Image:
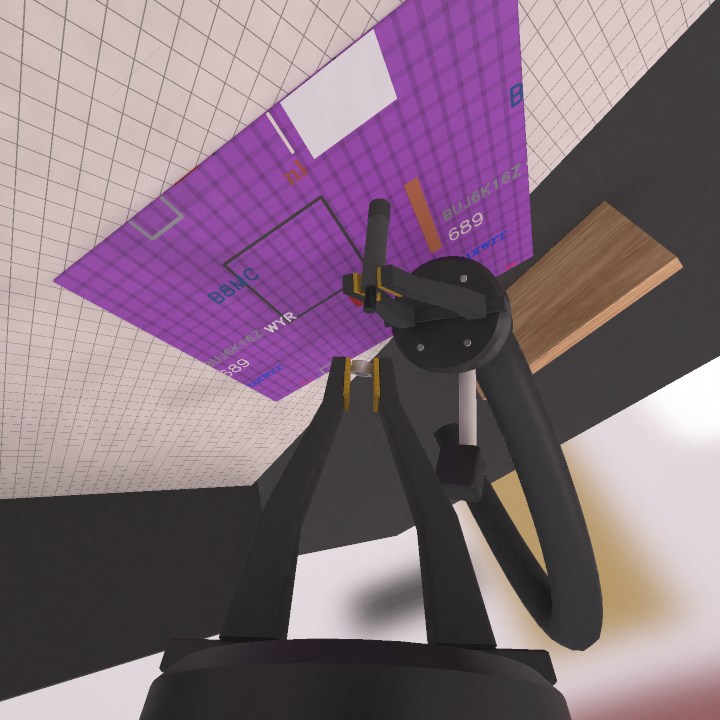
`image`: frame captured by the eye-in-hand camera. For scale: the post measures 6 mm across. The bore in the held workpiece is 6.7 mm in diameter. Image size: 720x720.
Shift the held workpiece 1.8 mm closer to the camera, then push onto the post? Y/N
No. Tilt the held workpiece's back end 5° right and 3° closer to the camera, pivoting on its leading end. Then make that move, and slide it straight on.
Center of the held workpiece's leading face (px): (363, 363)
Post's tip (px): (369, 311)
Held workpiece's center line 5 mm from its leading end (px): (361, 373)
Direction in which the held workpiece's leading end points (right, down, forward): [0.20, -0.95, 0.22]
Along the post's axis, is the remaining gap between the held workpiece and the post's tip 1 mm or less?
No
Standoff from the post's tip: 24.7 mm
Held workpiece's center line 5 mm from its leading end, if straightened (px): (362, 373)
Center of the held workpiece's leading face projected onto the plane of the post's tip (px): (368, 312)
